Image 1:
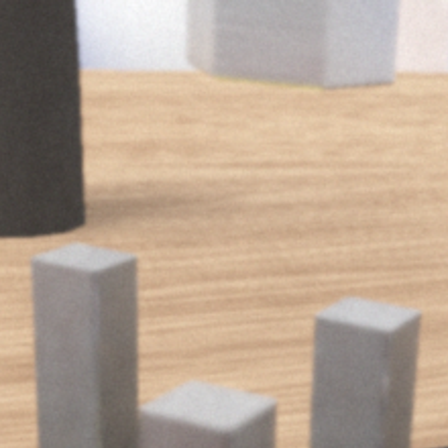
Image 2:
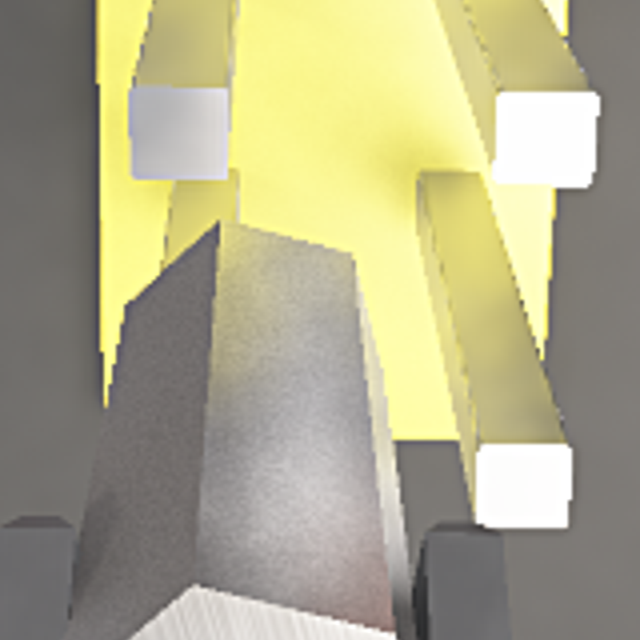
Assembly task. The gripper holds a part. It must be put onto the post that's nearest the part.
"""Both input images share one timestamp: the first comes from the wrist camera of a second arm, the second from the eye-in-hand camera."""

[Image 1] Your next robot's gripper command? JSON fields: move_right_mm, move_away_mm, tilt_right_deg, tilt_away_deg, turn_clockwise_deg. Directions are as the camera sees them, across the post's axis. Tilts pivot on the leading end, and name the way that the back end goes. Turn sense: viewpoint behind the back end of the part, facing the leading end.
{"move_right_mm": 9.8, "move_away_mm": 3.9, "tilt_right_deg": 0, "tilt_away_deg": 0, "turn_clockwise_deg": 15}
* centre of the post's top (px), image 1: [368, 313]
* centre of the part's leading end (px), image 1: [289, 73]
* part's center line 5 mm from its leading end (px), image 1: [291, 22]
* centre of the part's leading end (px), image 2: [254, 336]
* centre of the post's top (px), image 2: [178, 133]
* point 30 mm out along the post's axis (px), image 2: [156, 277]
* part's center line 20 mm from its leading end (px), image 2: [251, 480]
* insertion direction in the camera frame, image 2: [0.00, -0.26, 0.96]
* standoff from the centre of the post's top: 0.0260 m
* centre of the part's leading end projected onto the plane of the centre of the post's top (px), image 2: [257, 204]
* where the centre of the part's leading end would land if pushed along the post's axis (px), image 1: [280, 318]
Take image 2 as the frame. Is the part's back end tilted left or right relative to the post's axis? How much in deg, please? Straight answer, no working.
0°
